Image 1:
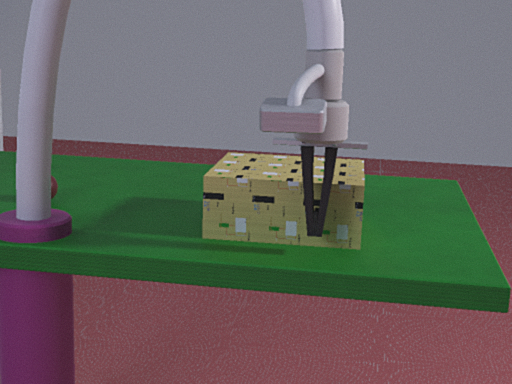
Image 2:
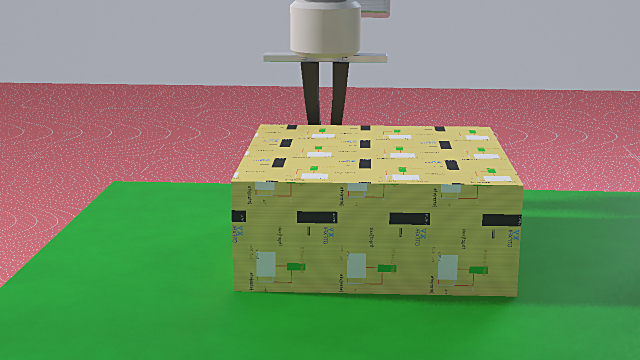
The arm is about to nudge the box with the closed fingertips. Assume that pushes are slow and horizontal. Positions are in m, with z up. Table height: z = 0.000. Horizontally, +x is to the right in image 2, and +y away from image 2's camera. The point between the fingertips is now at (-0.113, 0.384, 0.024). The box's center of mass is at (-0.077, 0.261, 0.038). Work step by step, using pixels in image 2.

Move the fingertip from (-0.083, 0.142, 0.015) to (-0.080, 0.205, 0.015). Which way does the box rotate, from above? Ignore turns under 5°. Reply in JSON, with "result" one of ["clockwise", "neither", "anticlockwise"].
Center of mass: (374, 200)
Path: (374, 290) to (374, 256)
The line of the push goes through the center of mass.
That leaves almost no lever to turn it.
Answer: {"result": "neither"}
